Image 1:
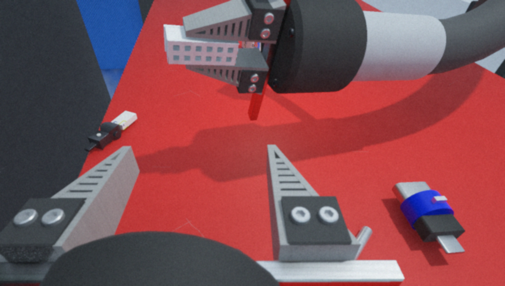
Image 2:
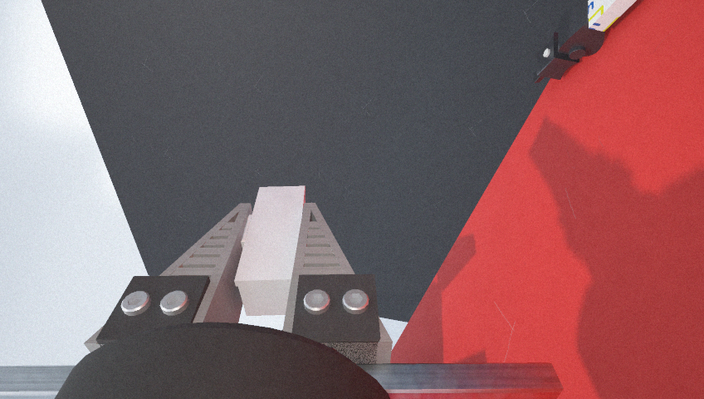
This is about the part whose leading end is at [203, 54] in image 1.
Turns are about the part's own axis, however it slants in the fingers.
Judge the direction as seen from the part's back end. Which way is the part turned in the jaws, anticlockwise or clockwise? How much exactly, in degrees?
anticlockwise, 1.7°
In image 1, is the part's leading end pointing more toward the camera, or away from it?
toward
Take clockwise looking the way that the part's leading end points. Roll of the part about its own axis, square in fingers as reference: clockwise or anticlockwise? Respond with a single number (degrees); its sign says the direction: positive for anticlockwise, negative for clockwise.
+1.7
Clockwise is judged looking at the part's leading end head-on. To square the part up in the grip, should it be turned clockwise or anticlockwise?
anticlockwise
